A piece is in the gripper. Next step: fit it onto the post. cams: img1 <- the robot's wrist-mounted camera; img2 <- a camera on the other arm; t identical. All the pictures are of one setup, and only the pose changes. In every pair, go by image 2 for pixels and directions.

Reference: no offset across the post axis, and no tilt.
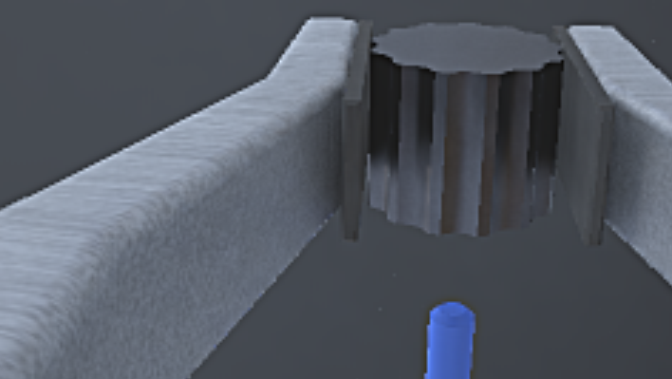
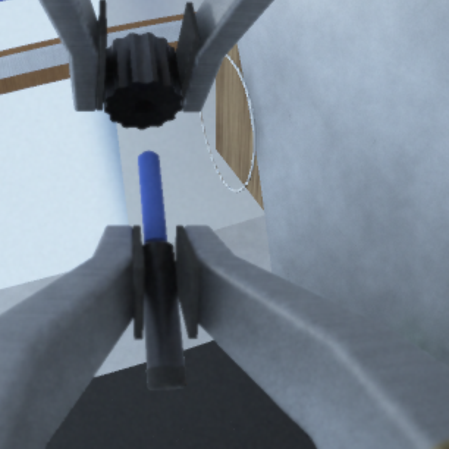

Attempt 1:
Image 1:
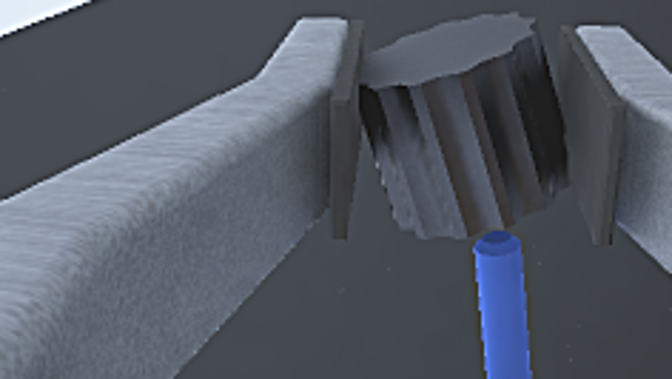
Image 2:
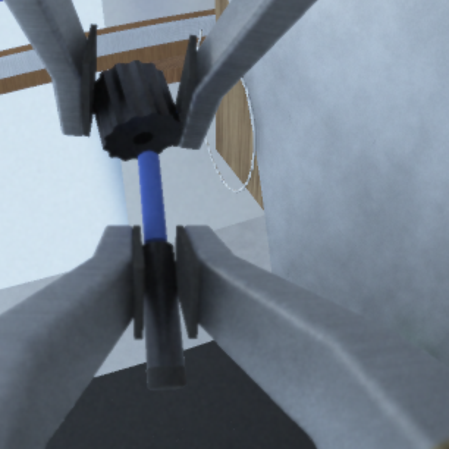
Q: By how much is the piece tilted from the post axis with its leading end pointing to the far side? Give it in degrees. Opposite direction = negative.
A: 2
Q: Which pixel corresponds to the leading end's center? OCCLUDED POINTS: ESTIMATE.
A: (142, 138)
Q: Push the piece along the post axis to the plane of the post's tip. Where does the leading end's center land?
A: (144, 156)
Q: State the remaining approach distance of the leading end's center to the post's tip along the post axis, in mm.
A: 7.1 mm

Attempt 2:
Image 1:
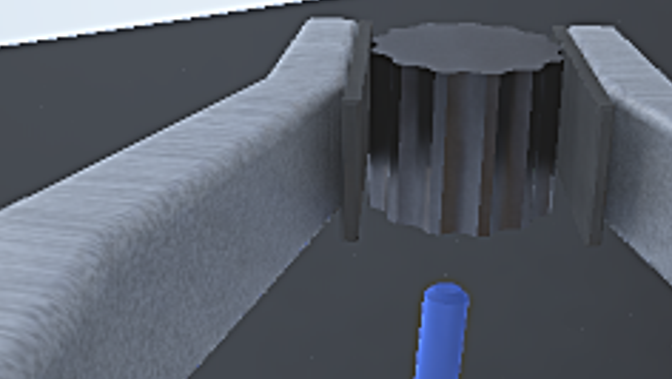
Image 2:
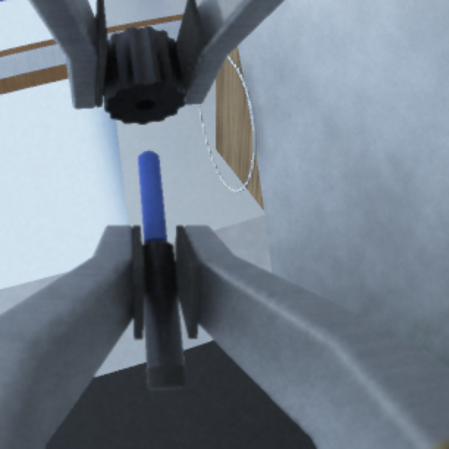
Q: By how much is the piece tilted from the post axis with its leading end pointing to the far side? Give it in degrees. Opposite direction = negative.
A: 7
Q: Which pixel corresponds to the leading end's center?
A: (145, 104)
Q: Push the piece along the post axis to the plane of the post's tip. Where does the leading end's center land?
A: (149, 146)
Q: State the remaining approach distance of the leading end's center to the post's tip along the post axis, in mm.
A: 16.8 mm

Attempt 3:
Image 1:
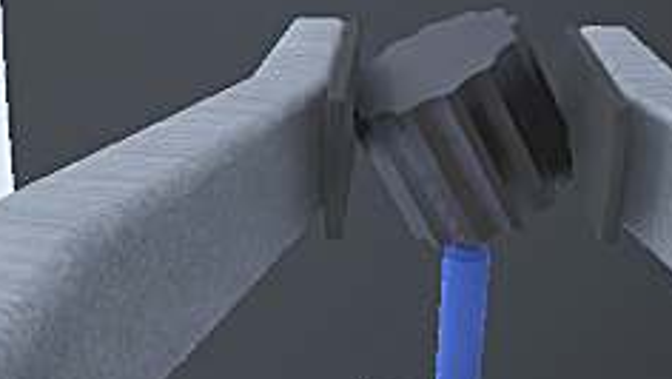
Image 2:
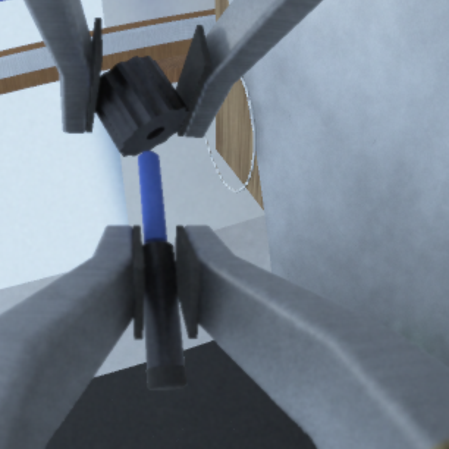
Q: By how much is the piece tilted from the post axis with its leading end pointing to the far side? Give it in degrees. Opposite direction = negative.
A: 13
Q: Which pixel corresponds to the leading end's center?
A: (155, 133)
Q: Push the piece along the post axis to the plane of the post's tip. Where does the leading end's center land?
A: (157, 156)
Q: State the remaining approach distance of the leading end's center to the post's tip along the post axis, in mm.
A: 9.1 mm

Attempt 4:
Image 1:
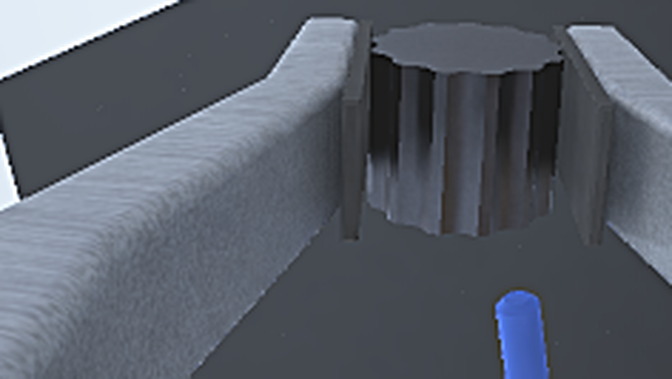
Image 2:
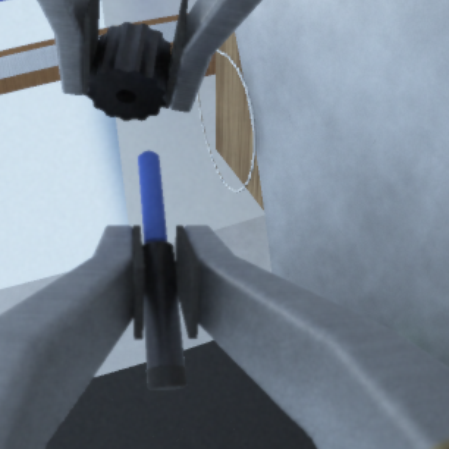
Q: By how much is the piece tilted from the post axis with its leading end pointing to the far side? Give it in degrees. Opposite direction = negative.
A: -2
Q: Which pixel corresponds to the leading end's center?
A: (126, 96)
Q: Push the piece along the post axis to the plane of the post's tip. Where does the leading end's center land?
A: (129, 148)
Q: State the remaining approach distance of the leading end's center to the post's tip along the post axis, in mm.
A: 21.1 mm

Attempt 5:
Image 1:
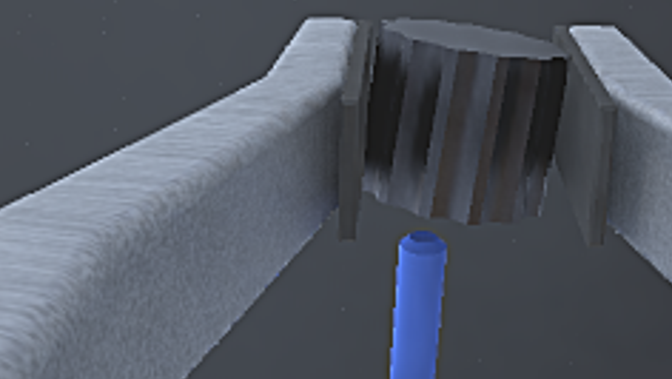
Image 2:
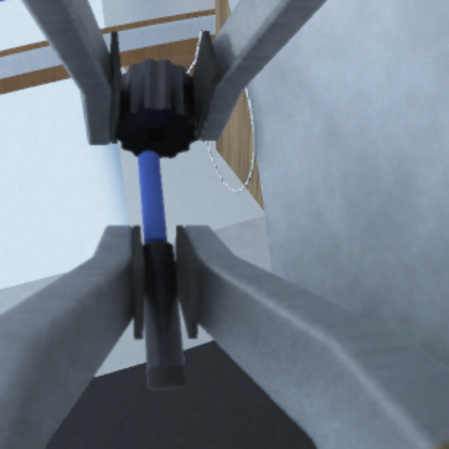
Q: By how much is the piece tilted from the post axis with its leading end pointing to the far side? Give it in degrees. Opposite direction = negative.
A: -6
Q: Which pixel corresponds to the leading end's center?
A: (156, 135)
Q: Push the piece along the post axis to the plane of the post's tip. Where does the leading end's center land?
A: (158, 154)
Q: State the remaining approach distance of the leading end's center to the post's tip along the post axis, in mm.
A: 7.5 mm
